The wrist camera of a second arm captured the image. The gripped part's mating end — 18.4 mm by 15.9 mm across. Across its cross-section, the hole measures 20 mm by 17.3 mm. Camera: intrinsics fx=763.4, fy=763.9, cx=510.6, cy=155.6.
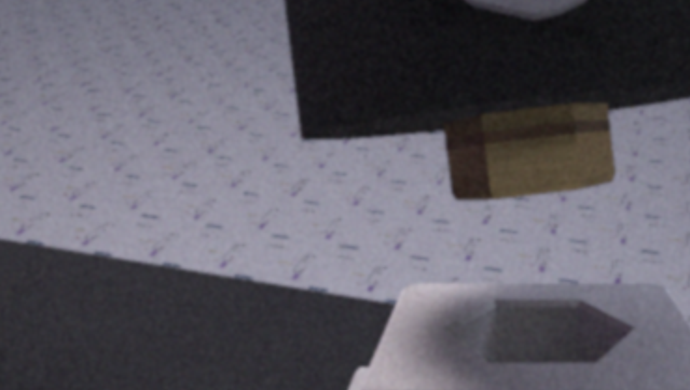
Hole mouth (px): [539, 327]
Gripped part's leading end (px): [534, 191]
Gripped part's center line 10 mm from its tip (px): [523, 101]
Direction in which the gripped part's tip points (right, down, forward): [0.12, 0.99, 0.00]
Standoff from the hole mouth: 0.015 m
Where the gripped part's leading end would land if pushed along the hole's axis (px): [534, 321]

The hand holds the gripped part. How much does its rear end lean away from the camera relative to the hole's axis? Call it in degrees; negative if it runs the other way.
9

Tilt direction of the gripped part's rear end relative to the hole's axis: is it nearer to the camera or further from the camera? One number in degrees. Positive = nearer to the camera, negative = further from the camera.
-9

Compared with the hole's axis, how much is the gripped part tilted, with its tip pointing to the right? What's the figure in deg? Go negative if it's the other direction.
7

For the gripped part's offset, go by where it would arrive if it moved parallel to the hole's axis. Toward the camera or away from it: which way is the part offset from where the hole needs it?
Away
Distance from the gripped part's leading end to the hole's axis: 0.002 m
